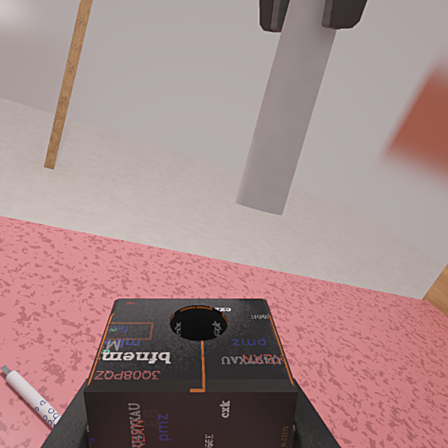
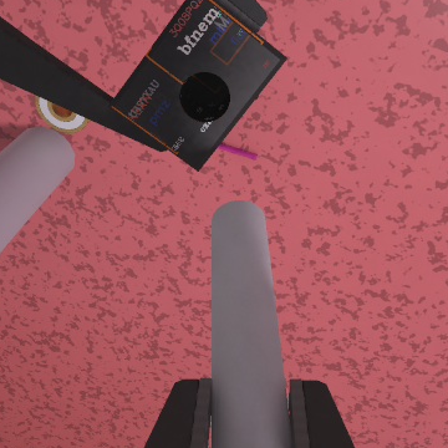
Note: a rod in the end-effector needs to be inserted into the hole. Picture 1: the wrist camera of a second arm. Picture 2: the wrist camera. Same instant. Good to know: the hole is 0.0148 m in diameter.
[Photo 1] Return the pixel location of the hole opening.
(198, 321)
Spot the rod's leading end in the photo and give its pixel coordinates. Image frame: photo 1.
(258, 208)
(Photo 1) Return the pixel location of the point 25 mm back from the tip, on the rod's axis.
(282, 124)
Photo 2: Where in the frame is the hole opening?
(204, 97)
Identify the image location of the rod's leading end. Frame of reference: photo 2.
(238, 221)
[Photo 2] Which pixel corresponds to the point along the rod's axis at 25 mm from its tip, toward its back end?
(242, 292)
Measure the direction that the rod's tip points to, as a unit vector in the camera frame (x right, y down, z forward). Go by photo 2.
[-0.07, -0.57, 0.82]
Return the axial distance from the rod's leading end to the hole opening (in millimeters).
21 mm
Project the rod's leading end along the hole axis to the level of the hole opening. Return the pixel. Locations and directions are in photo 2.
(237, 195)
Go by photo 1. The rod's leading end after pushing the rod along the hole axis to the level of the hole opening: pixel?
(253, 271)
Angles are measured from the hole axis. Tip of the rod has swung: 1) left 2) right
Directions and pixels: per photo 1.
1
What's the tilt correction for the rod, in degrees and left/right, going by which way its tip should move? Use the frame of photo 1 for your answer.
12.6° right
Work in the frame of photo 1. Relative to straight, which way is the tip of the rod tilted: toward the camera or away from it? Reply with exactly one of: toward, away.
toward
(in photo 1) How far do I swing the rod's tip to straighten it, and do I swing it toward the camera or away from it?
15.1°, away from the camera
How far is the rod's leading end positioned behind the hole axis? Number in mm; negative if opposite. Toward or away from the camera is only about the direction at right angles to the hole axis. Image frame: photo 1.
+28
